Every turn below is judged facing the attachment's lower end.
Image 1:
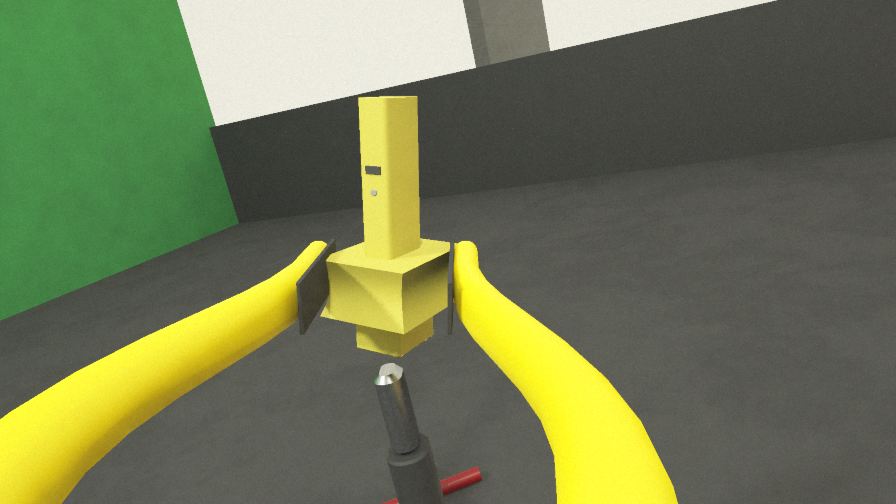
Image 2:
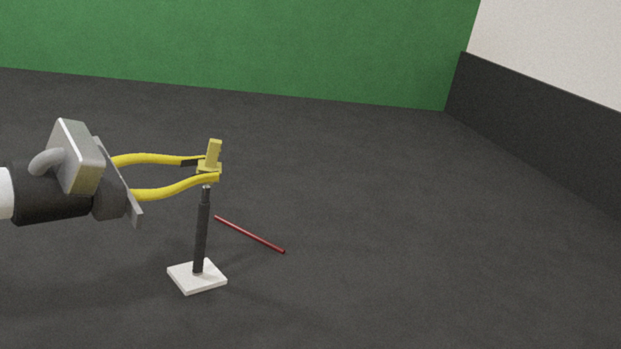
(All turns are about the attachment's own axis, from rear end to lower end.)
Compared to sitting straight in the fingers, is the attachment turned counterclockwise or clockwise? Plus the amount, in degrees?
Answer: 27.8° counterclockwise
